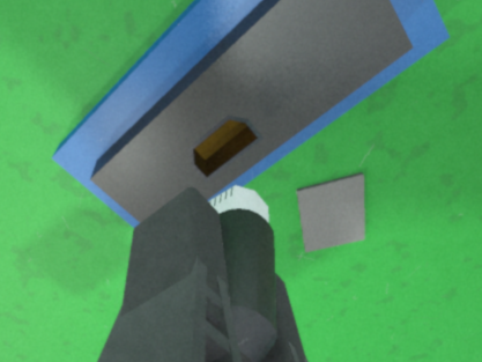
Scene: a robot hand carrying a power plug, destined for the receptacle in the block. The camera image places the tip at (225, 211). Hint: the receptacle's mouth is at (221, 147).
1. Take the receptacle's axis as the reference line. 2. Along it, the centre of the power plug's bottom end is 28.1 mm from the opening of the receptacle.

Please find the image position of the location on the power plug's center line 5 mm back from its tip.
(223, 223)
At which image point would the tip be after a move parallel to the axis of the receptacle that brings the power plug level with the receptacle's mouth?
(217, 160)
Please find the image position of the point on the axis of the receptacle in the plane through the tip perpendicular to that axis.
(229, 195)
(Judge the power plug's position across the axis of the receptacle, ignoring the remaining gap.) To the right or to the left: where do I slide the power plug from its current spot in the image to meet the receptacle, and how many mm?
To the right, 1.7 mm
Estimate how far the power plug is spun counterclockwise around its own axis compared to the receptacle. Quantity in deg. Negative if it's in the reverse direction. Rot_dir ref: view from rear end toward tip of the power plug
-1.4
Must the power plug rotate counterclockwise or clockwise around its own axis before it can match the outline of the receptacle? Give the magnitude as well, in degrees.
Counterclockwise, 1.4 degrees
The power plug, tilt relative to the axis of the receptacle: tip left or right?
Right
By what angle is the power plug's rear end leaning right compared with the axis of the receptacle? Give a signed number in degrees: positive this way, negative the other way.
-9.1
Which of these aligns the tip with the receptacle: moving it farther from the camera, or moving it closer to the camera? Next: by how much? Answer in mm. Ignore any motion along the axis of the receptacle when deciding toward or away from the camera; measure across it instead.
Closer, 4.2 mm
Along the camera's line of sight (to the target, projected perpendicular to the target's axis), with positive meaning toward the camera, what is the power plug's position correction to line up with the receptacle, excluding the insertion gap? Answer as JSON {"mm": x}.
{"mm": 4.2}
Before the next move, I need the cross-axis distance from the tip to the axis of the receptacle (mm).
4.5 mm
